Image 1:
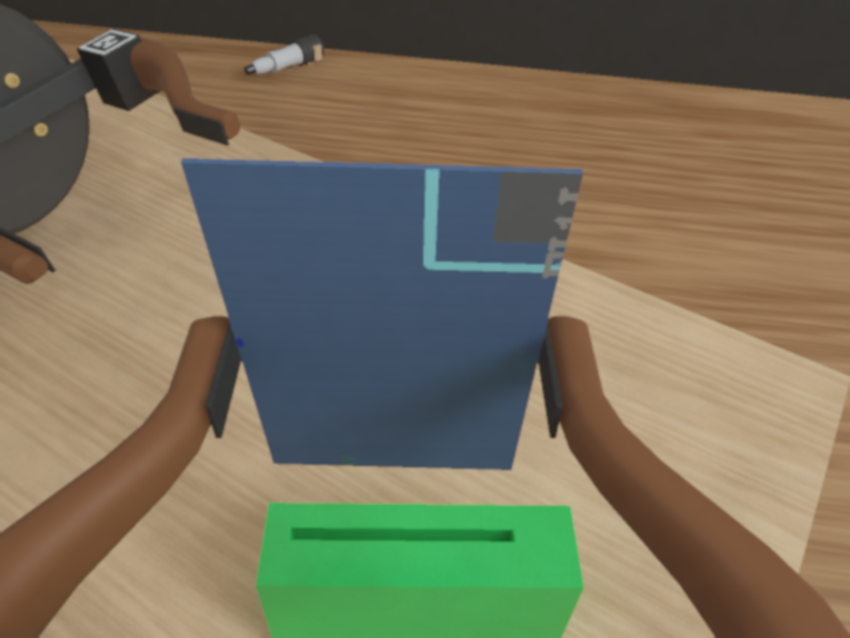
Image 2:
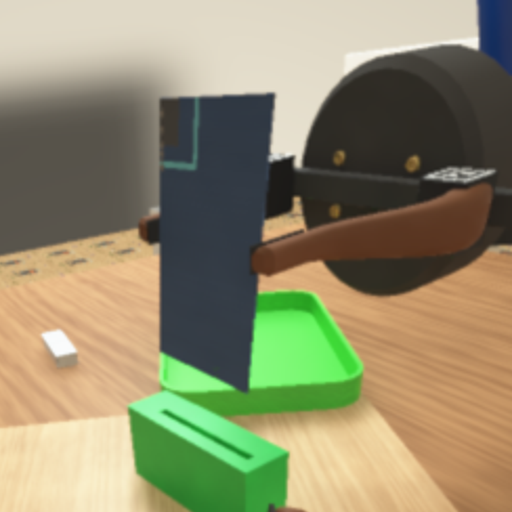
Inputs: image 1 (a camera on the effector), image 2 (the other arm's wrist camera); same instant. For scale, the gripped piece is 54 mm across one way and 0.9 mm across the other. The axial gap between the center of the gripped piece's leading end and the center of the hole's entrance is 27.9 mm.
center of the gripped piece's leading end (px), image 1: (392, 465)
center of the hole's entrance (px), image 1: (402, 533)
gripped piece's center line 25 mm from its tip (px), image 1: (390, 407)
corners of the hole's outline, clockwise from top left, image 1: (291, 527), (512, 528), (513, 540), (289, 539)
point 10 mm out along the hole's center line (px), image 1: (402, 513)
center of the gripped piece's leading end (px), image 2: (200, 371)
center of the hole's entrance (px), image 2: (203, 432)
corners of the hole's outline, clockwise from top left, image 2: (159, 411), (165, 409), (253, 456), (247, 459)
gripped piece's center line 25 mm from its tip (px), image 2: (203, 303)
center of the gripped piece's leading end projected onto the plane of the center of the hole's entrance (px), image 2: (203, 436)
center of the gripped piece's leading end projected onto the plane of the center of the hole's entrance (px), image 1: (392, 526)
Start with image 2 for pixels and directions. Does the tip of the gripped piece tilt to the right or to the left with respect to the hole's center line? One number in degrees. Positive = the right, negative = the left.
-5
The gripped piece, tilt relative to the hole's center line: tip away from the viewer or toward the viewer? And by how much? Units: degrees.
toward, 2 degrees
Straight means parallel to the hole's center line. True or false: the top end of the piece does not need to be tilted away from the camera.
True
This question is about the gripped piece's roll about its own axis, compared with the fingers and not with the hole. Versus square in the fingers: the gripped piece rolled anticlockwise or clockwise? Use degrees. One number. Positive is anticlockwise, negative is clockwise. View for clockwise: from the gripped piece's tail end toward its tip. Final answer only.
-1
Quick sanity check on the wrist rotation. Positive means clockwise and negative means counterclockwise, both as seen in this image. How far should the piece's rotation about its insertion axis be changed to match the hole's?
-2°
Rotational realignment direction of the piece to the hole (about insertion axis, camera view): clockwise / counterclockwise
counterclockwise
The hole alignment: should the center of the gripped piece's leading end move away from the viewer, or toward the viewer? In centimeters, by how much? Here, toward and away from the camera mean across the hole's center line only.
away, 0.33 cm
